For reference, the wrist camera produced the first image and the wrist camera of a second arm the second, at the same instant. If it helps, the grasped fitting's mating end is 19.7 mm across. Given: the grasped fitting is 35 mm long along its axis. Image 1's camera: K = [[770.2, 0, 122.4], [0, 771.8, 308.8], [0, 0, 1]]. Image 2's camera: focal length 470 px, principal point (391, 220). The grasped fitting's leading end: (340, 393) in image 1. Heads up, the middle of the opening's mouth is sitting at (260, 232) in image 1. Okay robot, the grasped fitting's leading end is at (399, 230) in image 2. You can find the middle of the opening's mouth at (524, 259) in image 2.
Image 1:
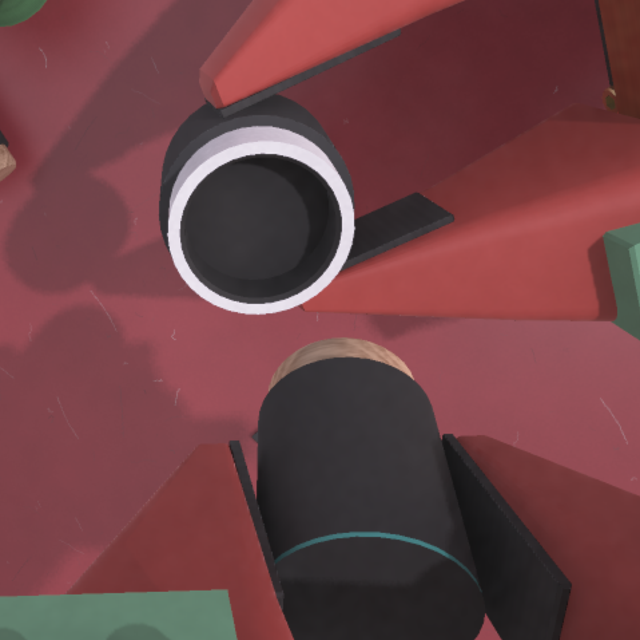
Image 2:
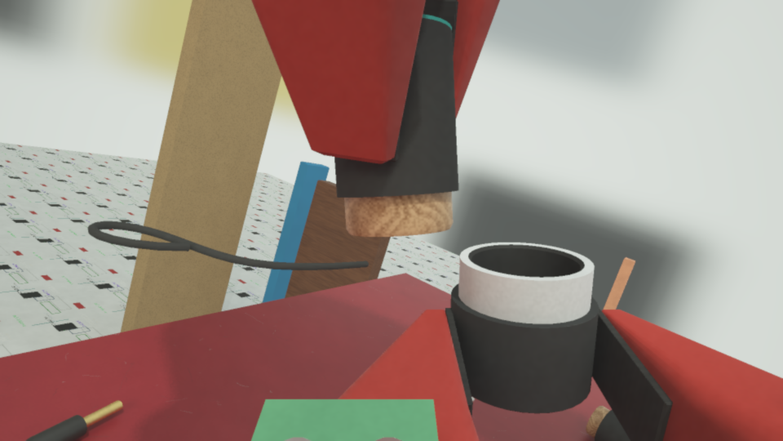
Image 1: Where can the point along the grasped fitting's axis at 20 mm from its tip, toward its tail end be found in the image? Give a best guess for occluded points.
(353, 500)

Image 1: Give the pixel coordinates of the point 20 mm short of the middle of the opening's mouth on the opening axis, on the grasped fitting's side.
(275, 298)

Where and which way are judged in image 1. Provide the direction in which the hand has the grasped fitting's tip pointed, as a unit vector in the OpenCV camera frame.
[0.16, -0.54, 0.83]

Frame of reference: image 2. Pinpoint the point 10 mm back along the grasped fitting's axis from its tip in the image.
(396, 175)

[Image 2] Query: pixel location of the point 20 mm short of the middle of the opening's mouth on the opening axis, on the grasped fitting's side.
(531, 154)

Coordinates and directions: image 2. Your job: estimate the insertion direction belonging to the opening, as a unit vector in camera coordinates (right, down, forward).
[0.00, 0.98, 0.21]

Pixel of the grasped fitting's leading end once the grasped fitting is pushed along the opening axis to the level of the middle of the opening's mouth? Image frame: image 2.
(399, 262)

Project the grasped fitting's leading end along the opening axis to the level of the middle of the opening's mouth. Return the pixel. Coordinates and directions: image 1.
(332, 369)

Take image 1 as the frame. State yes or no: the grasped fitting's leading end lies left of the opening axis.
No

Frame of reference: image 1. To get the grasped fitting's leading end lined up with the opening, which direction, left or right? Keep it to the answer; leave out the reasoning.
Left

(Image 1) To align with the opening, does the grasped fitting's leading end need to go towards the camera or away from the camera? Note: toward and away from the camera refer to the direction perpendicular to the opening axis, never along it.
Towards

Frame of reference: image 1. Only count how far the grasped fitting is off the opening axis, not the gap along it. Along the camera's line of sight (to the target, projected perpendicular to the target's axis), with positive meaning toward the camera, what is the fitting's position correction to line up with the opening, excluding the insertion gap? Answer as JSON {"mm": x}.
{"mm": 24}

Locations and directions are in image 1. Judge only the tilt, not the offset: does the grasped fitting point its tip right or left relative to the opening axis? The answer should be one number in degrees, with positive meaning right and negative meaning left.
7

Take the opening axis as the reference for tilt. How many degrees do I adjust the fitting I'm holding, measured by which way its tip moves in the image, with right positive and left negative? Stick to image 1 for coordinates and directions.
-7°

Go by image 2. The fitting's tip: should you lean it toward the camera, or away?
away
